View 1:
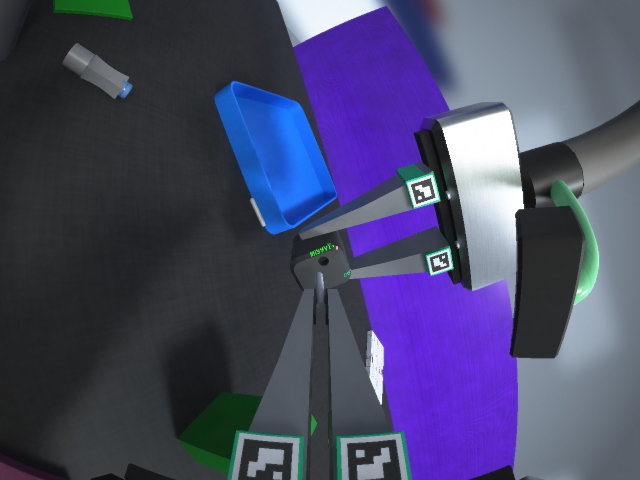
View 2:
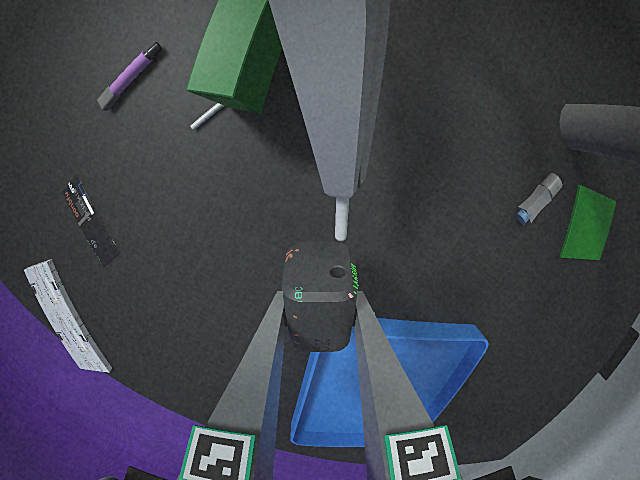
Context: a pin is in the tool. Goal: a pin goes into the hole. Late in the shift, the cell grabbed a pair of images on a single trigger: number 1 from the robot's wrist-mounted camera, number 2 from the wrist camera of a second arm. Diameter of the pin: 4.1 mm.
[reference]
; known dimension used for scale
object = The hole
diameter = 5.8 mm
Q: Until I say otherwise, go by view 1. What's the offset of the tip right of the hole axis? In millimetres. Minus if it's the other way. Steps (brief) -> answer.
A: Tip at x=318, y=273, hole at x=323, y=261
Gap along the axis ≈ 12.4 mm
Pushed straight in, it lands at x=317, y=262
Its miss has a component of 5.4 px left
Scale that way ≈ 1.73 px/mm
Offset = 5.4 / 1.73 = 3.1 mm
Answer: -3.1
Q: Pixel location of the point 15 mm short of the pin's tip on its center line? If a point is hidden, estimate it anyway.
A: x=319, y=289
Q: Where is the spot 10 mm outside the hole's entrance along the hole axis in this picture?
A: x=324, y=270
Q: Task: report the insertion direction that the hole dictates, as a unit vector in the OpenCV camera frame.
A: [-0.04, -0.41, 0.91]
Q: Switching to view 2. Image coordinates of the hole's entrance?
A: x=337, y=271
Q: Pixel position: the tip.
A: x=340, y=240
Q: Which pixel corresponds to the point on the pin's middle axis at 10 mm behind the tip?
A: x=341, y=216
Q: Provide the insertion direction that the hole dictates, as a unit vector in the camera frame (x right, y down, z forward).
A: [0.00, 0.79, 0.61]
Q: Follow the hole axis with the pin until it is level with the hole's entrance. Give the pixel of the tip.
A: x=338, y=265
